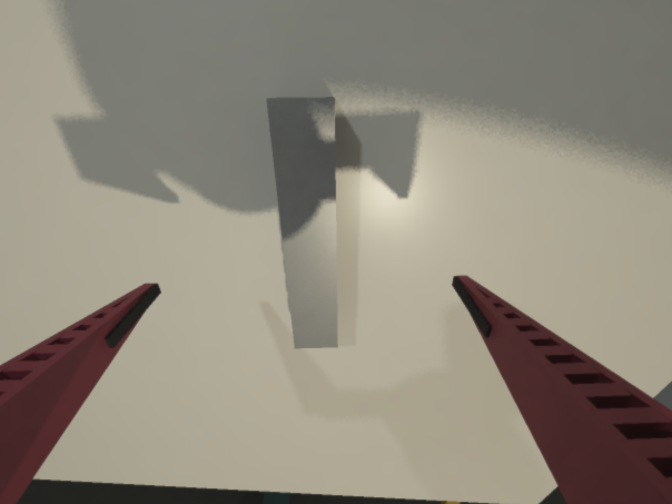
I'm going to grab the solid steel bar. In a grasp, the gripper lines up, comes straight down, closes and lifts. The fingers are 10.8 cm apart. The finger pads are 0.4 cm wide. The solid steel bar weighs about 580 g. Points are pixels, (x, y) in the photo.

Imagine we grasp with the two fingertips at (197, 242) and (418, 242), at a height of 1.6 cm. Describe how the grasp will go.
It's held firmly, and lifts cleanly.
